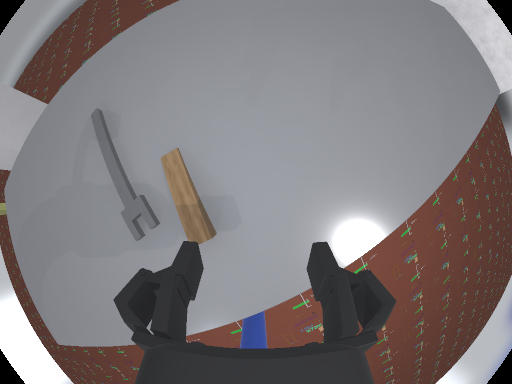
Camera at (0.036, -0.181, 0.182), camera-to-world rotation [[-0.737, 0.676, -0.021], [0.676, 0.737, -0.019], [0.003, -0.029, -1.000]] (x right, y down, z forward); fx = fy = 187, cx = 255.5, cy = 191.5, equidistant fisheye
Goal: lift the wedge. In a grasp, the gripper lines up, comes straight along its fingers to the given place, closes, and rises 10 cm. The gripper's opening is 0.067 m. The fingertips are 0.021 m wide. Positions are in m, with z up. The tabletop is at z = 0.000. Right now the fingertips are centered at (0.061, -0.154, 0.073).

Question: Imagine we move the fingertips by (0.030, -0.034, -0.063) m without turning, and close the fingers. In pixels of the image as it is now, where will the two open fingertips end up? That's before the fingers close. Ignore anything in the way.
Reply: (175, 228) and (242, 231)

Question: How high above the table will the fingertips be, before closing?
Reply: 0.010 m

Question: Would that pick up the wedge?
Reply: Yes.

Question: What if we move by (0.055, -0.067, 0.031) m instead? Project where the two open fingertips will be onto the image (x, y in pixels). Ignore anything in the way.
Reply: (71, 233) and (146, 247)

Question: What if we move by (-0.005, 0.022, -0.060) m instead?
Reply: (239, 250) and (309, 249)

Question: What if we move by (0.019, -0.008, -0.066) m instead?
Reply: (201, 241) and (270, 243)

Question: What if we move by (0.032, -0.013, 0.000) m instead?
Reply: (158, 268) and (256, 276)
